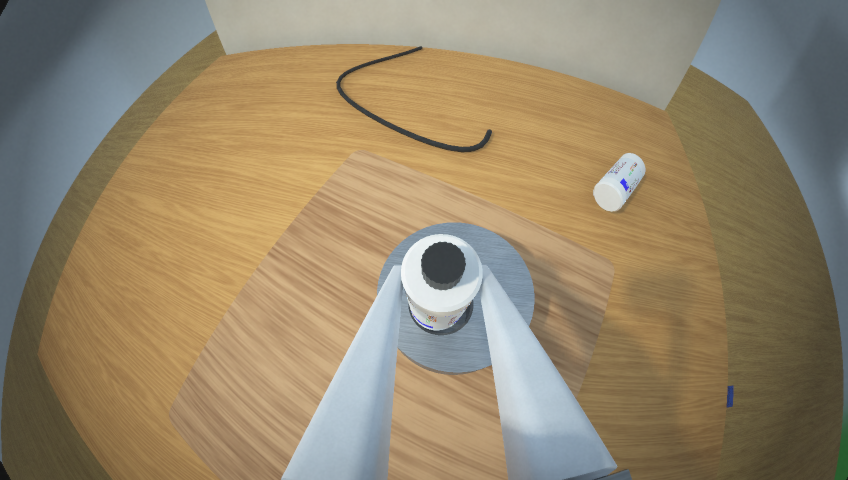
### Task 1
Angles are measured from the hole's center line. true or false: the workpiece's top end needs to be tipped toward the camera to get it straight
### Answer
false

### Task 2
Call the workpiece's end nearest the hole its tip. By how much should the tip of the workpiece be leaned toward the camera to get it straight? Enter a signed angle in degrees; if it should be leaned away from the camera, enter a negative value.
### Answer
5.2°

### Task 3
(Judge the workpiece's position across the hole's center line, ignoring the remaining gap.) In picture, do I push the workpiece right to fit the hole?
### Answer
Yes

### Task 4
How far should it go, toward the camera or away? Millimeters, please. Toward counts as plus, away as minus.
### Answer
-1.9 mm
